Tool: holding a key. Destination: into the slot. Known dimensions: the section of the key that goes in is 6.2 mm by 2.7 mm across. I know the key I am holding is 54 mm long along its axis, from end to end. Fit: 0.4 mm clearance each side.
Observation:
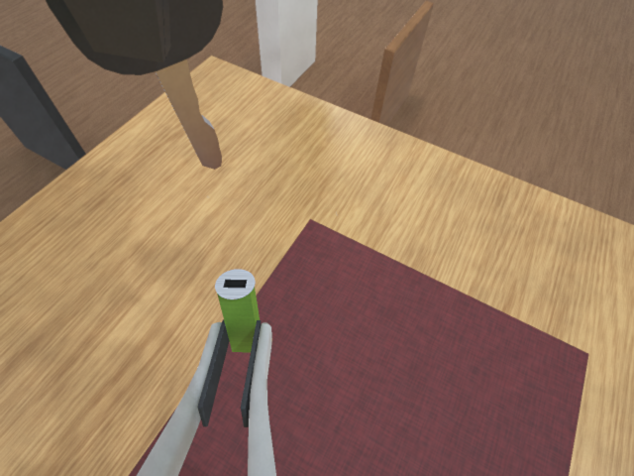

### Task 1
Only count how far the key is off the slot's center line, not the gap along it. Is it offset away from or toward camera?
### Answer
Away
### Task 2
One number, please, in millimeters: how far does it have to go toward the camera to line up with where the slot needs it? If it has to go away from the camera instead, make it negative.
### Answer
+3.7 mm
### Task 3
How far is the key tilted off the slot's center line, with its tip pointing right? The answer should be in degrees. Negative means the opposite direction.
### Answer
9
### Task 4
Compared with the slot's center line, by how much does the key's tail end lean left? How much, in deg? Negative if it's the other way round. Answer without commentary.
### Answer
9
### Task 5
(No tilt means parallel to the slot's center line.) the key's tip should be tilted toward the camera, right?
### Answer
yes
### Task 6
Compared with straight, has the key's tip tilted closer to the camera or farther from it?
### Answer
Farther from the camera.
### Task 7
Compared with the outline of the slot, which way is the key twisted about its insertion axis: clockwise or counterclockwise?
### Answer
It's twisted counterclockwise.
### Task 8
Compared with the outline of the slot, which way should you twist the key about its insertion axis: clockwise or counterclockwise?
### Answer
Twist it clockwise.
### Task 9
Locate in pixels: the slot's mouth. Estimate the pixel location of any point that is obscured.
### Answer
[235, 283]
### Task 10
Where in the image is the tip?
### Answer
[215, 163]
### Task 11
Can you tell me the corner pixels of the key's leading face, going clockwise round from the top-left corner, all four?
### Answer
[210, 161], [217, 158], [221, 166], [214, 169]
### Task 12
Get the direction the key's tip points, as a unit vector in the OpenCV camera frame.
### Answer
[0.03, 0.43, 0.90]
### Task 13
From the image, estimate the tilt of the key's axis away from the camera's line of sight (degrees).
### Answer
40°
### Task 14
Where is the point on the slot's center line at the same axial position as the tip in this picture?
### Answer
[212, 172]
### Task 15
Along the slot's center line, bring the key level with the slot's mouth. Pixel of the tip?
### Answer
[237, 274]
